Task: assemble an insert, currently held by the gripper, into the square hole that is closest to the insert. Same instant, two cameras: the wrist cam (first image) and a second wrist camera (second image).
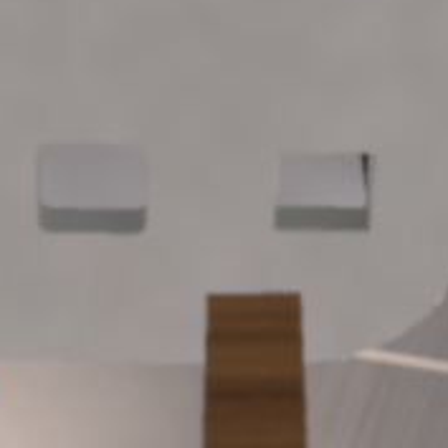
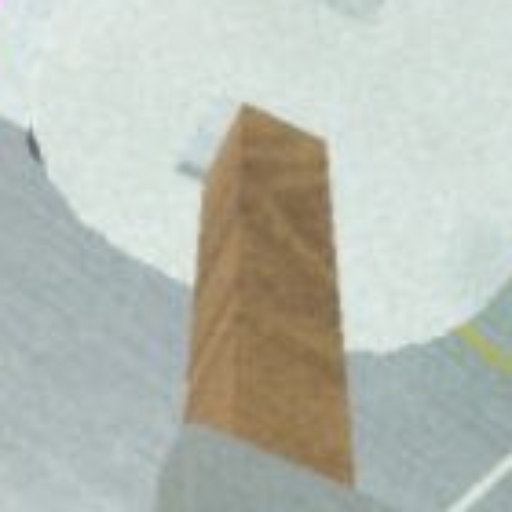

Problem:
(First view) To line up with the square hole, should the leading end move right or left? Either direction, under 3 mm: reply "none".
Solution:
Right
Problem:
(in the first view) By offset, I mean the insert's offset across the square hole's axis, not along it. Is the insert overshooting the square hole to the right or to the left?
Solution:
left
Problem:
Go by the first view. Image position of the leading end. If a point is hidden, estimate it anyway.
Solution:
(254,326)
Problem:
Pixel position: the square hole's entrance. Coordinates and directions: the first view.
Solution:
(323,193)
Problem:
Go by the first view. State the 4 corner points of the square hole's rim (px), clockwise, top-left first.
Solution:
(279,153), (374,155), (367,231), (274,230)
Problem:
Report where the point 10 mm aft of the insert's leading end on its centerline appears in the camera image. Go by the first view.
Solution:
(255,412)
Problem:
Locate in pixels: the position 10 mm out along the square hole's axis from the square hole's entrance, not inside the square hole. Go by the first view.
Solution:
(330,263)
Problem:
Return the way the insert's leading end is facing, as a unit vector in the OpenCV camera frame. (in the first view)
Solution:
[-0.02, -0.43, 0.90]
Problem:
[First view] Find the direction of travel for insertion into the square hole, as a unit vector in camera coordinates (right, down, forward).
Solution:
[-0.03, -0.44, 0.90]
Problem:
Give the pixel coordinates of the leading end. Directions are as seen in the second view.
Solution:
(264,159)
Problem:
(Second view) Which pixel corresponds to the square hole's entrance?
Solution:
(238,153)
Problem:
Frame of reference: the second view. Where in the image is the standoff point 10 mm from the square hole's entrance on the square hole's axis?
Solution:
(235,194)
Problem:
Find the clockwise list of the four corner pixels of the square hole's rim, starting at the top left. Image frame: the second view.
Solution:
(219,92), (301,137), (256,212), (175,170)
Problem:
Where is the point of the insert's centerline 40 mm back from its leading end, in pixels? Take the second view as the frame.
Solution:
(264,376)
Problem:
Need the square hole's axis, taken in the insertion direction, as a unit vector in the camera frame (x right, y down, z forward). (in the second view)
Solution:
[0.02, -0.53, 0.85]
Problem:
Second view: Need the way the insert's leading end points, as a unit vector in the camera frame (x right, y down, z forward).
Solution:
[0.00, -0.52, 0.85]
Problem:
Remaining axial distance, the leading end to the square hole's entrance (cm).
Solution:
1.8 cm
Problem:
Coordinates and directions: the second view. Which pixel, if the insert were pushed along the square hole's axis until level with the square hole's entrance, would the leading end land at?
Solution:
(267,89)
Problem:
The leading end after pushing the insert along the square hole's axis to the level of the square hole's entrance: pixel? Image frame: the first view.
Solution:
(250,197)
